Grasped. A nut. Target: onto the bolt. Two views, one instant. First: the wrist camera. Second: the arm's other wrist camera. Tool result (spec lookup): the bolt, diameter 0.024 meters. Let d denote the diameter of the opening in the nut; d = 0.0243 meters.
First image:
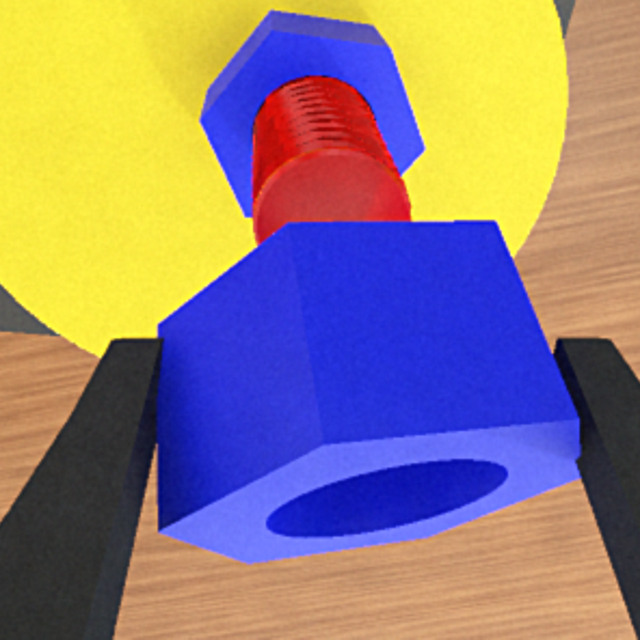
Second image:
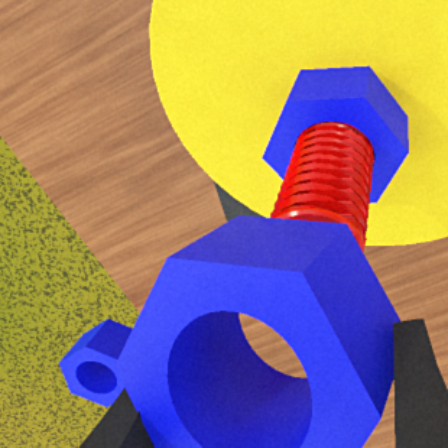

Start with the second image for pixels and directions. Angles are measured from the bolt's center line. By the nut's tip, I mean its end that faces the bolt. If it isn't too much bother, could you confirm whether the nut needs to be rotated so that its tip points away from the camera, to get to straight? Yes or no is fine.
No

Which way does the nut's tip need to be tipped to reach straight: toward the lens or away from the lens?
Toward the lens, by 22°.

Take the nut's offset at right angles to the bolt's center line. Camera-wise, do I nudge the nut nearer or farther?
farther

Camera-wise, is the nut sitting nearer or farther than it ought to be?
nearer

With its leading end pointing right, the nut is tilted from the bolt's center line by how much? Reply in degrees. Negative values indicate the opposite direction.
+17

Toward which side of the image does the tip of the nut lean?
Right

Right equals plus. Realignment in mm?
0.9 mm
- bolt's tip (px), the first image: [333, 224]
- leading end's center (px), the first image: [347, 313]
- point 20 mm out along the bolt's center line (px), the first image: [350, 308]
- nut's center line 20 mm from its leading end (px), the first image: [387, 498]
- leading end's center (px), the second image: [294, 316]
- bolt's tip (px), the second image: [313, 249]
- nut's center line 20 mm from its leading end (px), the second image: [237, 388]
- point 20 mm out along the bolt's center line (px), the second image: [295, 331]
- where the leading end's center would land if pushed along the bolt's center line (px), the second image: [311, 243]
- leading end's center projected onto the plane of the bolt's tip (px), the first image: [332, 236]

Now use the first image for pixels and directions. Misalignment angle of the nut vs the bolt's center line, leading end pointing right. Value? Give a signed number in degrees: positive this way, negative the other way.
-1

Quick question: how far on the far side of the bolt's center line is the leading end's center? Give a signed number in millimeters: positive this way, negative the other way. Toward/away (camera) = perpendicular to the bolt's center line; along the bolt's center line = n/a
+1.9

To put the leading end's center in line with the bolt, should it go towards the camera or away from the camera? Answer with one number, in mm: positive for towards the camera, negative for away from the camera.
+1.9
